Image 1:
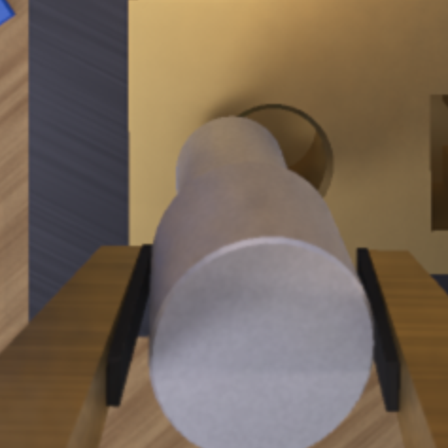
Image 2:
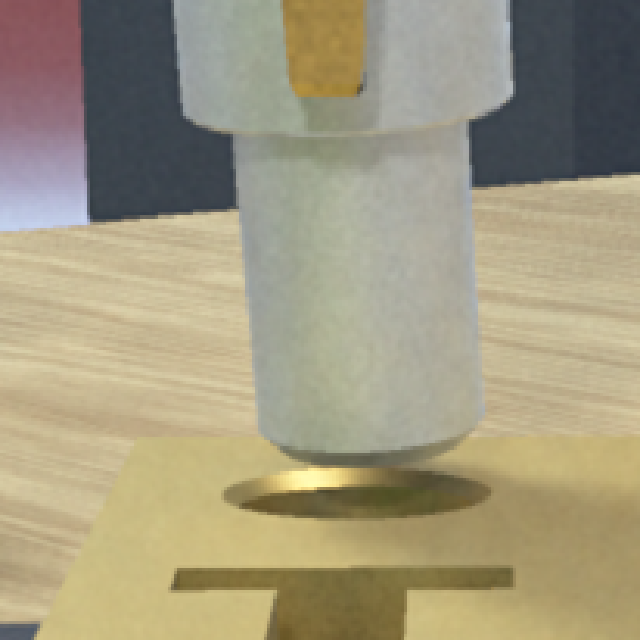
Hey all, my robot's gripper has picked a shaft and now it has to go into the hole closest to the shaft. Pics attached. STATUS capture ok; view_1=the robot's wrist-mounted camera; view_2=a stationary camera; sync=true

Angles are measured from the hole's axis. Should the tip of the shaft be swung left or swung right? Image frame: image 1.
It should be swung right.

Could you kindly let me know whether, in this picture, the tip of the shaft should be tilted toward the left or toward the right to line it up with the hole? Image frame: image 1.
The tip should be tilted toward the right.

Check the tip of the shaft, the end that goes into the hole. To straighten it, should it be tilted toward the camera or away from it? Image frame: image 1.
Away from it

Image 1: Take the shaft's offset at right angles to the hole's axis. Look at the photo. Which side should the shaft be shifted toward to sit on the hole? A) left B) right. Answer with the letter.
B

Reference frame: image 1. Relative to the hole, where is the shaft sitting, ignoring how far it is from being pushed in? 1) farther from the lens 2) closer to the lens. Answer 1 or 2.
2

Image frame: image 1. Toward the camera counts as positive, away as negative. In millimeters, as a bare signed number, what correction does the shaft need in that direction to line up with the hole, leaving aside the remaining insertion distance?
-1
